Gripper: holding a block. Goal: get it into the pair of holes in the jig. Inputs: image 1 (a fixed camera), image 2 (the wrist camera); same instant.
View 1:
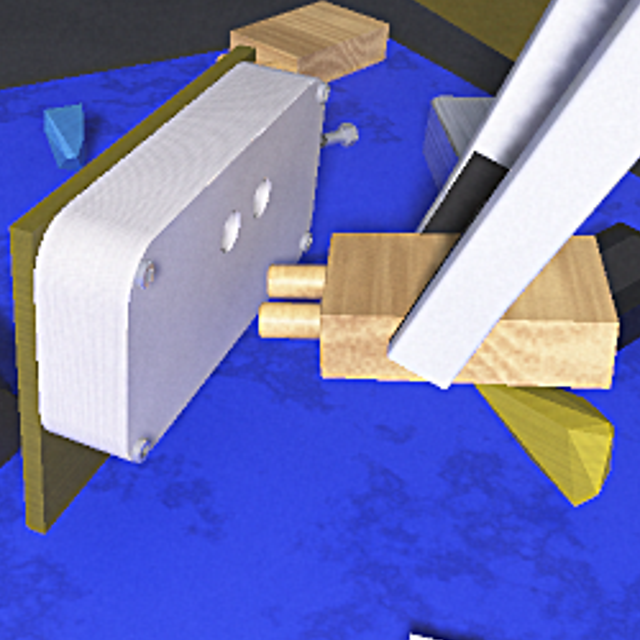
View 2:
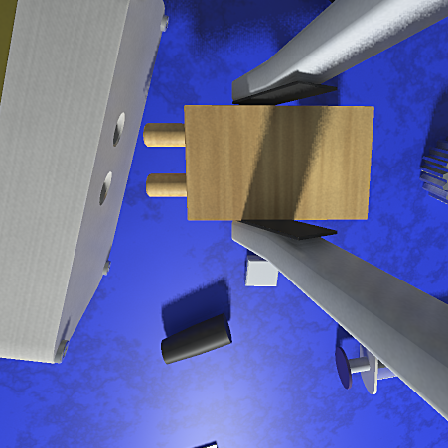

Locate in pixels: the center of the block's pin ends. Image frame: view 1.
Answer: (264, 299)

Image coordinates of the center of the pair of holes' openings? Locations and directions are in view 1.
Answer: (246, 214)

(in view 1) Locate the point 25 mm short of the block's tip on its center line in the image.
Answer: (372, 302)

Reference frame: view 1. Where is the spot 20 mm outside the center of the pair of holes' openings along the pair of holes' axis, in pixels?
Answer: (328, 236)

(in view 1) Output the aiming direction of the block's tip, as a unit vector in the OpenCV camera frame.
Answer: [-0.98, -0.02, 0.20]

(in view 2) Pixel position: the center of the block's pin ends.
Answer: (147, 160)

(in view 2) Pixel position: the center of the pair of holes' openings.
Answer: (112, 159)

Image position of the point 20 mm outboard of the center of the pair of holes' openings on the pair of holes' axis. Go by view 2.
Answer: (182, 176)

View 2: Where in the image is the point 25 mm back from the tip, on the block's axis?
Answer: (220, 160)

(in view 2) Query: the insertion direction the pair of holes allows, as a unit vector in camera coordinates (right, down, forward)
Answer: [-0.95, -0.25, -0.21]

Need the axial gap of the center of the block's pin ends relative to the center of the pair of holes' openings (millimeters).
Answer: 7.3

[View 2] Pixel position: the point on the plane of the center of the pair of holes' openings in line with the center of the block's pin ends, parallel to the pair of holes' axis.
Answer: (125, 155)

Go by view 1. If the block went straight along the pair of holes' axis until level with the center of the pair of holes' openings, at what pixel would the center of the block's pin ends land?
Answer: (236, 291)

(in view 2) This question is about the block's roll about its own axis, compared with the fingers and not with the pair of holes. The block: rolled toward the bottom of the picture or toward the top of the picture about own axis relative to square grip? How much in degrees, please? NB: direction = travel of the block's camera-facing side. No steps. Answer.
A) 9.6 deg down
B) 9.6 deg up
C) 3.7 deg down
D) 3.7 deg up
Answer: A

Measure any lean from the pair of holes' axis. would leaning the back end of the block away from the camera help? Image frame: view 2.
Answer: yes

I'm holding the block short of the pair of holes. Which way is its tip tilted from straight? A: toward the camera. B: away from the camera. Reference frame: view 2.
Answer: B

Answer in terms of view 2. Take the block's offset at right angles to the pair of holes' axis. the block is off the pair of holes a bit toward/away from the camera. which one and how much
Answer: away, 19.8 mm

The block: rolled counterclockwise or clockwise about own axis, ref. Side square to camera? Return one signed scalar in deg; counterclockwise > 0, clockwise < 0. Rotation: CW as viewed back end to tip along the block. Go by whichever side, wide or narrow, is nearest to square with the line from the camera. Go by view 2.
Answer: 9.6

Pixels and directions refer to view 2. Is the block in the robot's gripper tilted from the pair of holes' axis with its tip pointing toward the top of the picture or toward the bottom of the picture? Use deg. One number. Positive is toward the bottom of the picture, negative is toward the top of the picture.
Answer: 13.7

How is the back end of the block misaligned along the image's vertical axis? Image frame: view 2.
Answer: Tilted up

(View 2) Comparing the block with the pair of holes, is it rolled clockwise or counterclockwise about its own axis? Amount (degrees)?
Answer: 1.4 deg clockwise

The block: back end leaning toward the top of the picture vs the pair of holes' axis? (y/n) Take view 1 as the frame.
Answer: yes

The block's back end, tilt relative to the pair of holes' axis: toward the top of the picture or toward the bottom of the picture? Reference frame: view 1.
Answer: up

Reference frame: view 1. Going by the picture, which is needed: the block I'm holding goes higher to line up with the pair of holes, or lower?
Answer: higher
